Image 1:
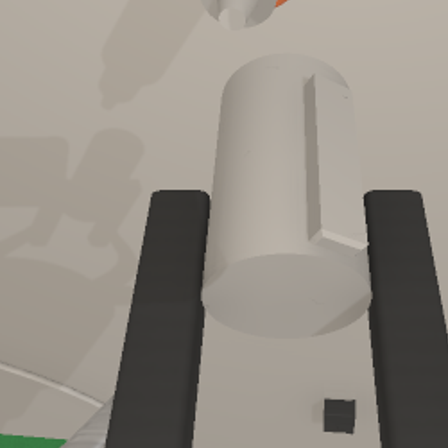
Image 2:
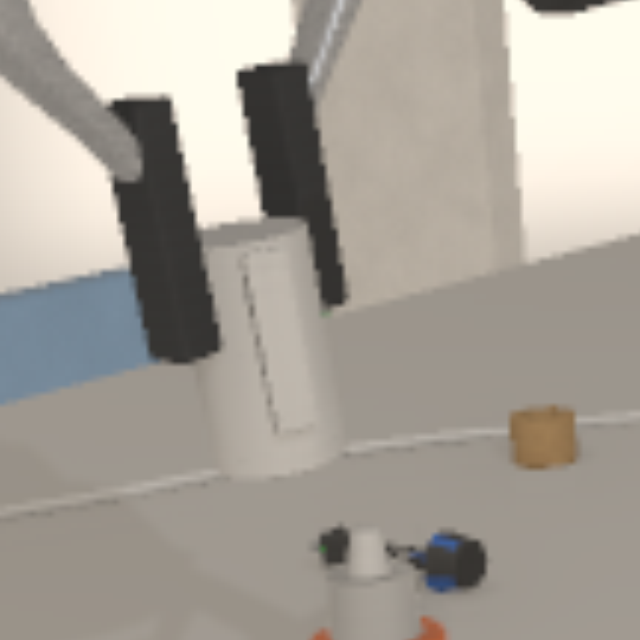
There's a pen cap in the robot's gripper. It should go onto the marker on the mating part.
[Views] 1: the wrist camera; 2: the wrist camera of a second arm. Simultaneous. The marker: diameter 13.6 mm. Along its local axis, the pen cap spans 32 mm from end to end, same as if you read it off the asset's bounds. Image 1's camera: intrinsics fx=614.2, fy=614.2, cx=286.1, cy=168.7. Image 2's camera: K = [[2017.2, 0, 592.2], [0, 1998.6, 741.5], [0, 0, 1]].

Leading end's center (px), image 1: [286, 103]
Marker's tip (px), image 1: [232, 19]
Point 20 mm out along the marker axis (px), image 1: [211, 109]
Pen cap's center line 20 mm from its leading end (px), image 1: [286, 215]
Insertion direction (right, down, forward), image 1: [0.08, -0.74, 0.66]
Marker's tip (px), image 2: [364, 528]
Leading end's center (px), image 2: [282, 458]
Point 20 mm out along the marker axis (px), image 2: [348, 392]
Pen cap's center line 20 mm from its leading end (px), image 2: [254, 318]
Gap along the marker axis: 12 mm
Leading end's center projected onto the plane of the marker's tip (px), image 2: [293, 541]
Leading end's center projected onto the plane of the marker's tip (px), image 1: [292, 51]
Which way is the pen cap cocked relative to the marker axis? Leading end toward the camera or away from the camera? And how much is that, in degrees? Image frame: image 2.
2.8 degrees away
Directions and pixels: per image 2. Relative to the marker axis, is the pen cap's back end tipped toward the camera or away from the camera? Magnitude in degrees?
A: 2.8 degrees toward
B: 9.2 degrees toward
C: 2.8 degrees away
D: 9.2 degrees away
A
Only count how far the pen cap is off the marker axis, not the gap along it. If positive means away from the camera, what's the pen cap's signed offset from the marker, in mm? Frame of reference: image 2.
-3 mm
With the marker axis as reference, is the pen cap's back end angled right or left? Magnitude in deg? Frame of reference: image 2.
3.5 degrees left
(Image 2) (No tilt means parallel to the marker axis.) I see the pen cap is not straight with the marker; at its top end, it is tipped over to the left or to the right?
It is tipped to the left.
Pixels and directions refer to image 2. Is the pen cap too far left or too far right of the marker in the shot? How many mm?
Left, 10 mm
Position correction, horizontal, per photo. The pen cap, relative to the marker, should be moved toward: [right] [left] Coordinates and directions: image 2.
Right
